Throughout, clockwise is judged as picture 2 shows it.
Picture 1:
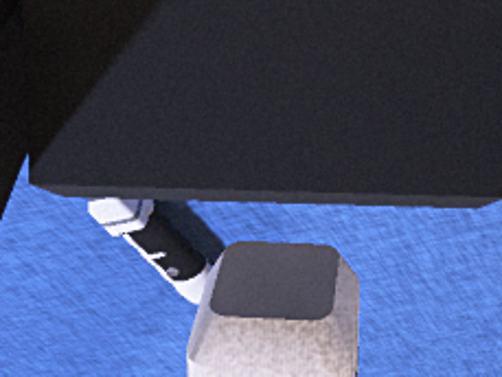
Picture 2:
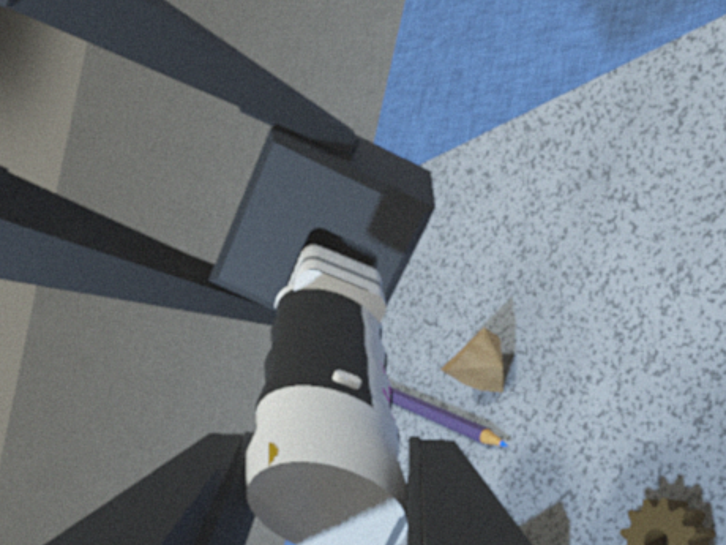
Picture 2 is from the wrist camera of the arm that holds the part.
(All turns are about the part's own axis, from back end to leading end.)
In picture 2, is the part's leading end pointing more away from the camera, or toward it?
Away
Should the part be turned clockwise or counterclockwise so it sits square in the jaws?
Counterclockwise
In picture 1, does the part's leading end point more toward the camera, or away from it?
Toward
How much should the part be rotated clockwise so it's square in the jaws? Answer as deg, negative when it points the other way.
-23
